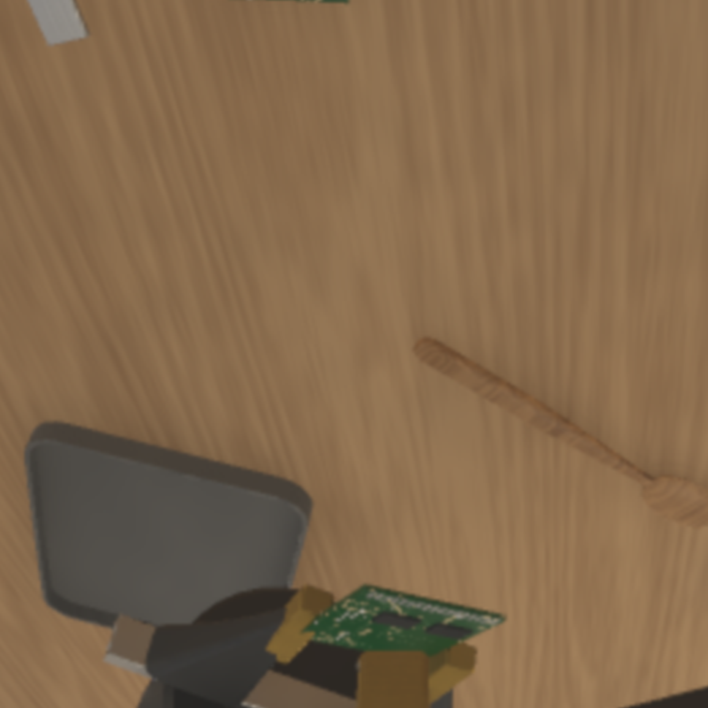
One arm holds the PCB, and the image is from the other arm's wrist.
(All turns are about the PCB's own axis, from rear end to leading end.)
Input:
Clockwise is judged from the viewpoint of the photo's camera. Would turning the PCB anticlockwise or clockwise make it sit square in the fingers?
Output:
clockwise
